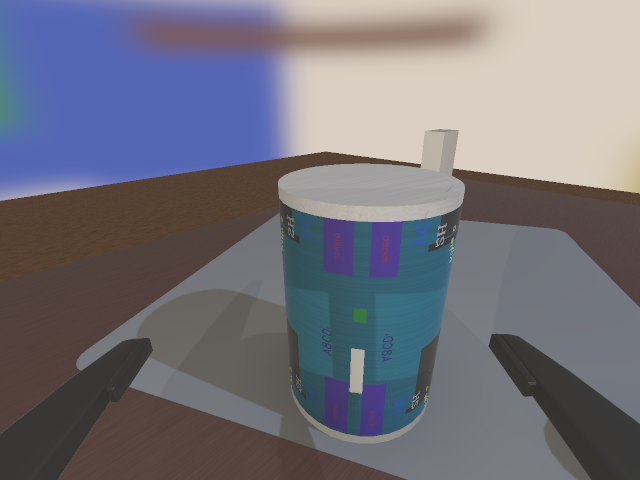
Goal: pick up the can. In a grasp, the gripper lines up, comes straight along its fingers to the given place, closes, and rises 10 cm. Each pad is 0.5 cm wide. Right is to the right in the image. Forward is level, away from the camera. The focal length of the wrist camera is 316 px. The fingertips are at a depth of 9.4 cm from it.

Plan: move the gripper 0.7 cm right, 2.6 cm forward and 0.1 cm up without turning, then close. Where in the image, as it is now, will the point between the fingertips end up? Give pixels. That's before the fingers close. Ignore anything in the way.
(338, 291)

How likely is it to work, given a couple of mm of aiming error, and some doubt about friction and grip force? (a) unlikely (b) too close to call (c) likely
a
